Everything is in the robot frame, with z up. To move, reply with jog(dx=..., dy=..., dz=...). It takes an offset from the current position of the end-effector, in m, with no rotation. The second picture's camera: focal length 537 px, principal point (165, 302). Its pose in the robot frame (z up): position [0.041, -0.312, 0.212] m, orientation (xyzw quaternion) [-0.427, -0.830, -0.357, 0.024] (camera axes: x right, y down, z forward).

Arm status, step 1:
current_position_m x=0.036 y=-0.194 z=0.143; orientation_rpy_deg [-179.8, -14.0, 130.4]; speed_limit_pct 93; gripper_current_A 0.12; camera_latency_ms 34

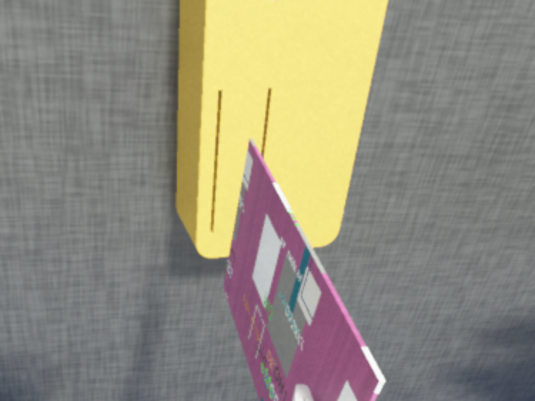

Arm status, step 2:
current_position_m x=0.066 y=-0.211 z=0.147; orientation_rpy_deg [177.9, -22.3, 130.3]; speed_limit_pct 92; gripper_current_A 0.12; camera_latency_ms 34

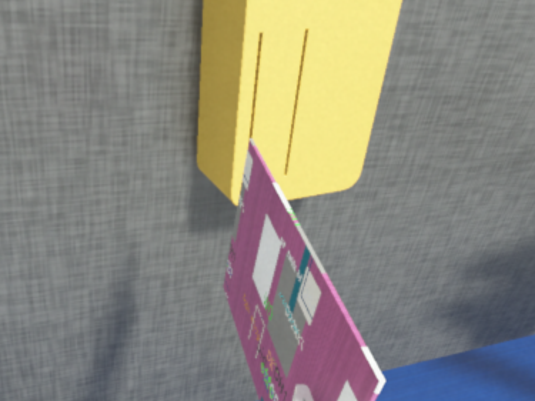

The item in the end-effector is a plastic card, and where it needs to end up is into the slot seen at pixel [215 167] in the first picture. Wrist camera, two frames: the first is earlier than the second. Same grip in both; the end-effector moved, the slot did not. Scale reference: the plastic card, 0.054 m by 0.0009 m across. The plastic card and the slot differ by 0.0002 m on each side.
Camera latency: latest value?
34 ms
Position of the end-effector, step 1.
x=0.036 y=-0.194 z=0.143
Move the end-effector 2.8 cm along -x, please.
jog(dx=-0.028, dy=0.000, dz=0.000)
